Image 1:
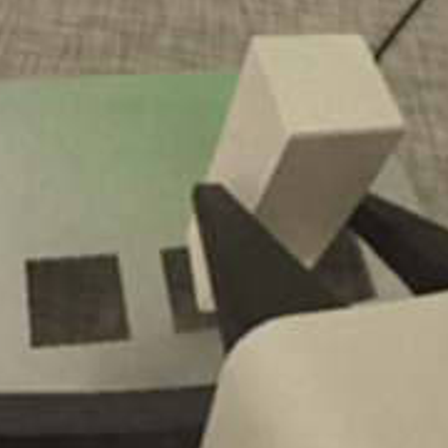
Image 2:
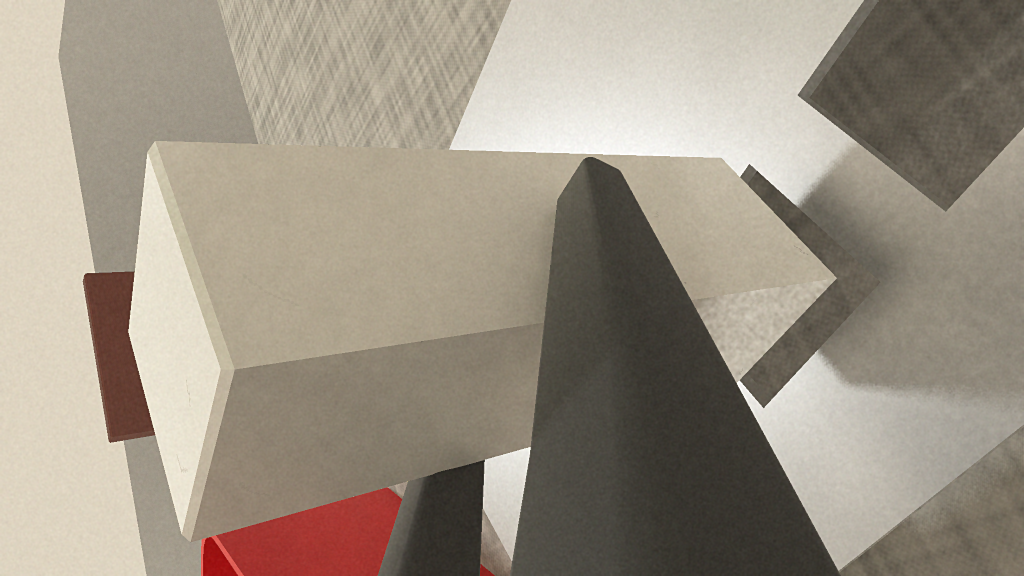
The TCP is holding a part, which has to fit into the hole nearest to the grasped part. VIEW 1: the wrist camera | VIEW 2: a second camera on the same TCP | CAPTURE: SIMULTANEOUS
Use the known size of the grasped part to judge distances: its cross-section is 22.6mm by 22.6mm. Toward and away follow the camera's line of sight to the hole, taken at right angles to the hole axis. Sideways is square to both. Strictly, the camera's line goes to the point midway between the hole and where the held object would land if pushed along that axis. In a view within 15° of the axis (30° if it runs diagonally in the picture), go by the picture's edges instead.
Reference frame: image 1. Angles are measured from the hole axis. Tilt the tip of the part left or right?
Left
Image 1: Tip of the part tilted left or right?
Right
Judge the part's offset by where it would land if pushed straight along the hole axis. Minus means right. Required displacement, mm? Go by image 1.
2.6 mm
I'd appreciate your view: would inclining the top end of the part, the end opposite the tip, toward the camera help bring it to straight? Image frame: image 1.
No
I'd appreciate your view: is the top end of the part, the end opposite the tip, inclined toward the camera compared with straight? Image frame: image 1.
Yes
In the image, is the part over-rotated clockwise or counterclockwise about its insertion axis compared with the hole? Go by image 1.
clockwise
